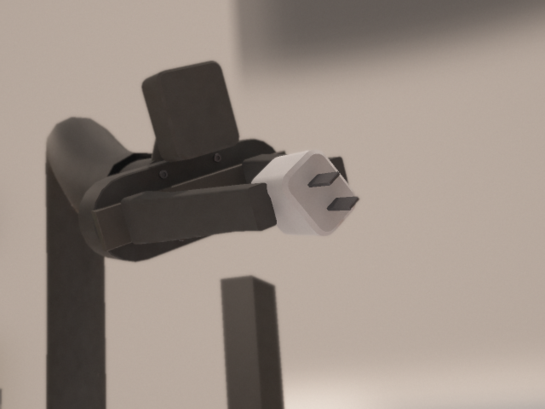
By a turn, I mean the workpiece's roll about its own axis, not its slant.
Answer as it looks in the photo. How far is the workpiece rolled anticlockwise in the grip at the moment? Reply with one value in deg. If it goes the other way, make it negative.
25.2
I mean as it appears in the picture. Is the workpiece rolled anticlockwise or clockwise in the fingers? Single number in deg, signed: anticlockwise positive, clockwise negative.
25.2
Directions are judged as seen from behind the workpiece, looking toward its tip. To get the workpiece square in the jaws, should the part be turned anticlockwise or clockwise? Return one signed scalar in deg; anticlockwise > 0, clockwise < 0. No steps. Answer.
25.2
